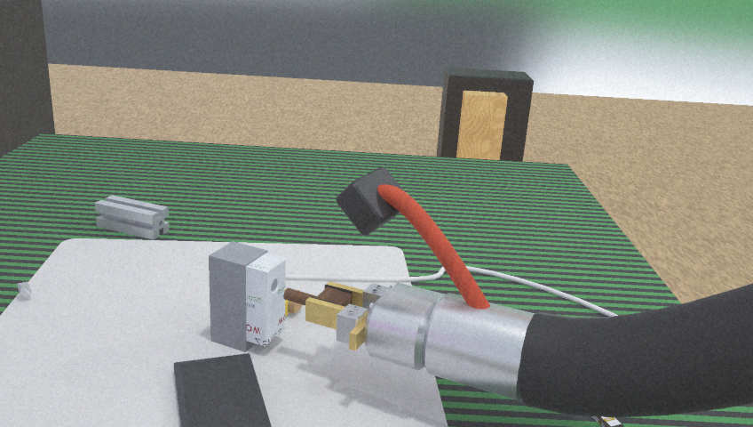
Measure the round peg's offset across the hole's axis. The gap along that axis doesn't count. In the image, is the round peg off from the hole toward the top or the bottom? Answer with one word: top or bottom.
bottom

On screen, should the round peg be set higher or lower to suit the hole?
higher
